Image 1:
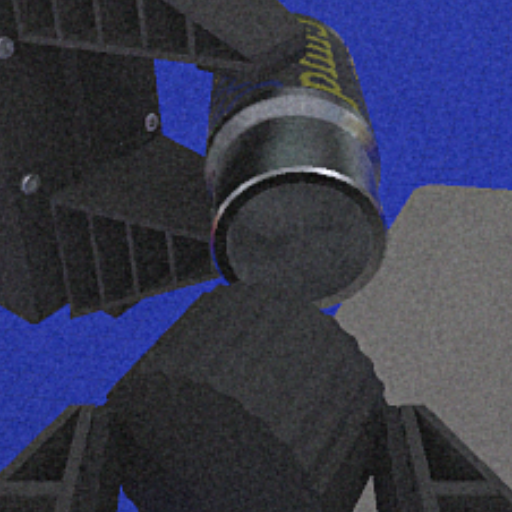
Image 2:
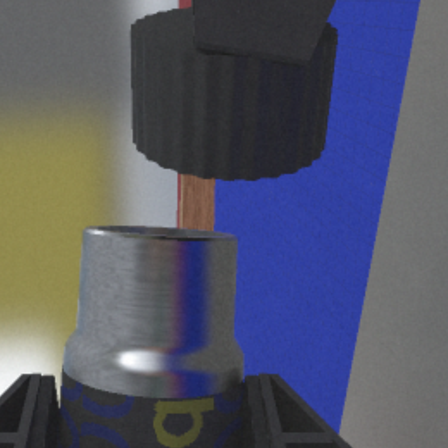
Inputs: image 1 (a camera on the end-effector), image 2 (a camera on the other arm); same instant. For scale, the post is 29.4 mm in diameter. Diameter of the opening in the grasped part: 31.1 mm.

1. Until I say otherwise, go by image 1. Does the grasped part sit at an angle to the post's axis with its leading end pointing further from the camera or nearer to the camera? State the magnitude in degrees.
Further, 4°
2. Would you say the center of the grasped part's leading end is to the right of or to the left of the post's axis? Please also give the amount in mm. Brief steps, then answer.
Leading end at (279,381), post at (299,245)
Gap along the axis ≈ 18.2 mm
Pushed straight on, it lands at (275,300)
Its miss has a component of 27.2 px to the left
Scale that way ≈ 5.98 px/mm
Offset = 27.2 / 5.98 = 4.5 mm
Final answer: Left, 4.5 mm
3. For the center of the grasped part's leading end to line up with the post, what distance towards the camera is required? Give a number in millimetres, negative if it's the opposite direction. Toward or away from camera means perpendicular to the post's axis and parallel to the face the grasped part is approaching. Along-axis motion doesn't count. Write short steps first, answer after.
Image 1: leading end at (279,381), post at (299,245)
Image 2: leading end at (226,136), post at (160,230)
Let g be the gap along the axis, d the offset away from image 1's camera, and s the offset to the right in image 1
s ≈ -4.5 mm
In image 1 it looks 19.9 mm out along the axis: 0.6 g + 0.8 d + 0.02 s = 19.9
In image 2 it looks 17.9 mm out along the axis: 1.0 g + 0.06 s = 17.9
Solving: g = 18.2 mm, d = 11.4 mm
Final answer: 11.4
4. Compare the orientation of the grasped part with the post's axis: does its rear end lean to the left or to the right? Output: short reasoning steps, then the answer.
Leading end at (279,381)
20 mm back along its center line: (209,481)
If it were straight, that would be at (285,500)
The difference has a component of 75.4 px to the left
At about 7.74 px/mm, that's 75.4 / 7.74 = 9.7 mm
Its rear end leans asin(9.7 / 20) = 29° that way, so its leading end points to the right
Final answer: Left
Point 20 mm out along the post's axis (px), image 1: (307,330)
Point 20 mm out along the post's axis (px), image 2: (165,126)
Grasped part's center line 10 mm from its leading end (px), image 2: (229,85)
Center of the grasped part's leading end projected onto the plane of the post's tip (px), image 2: (222,235)
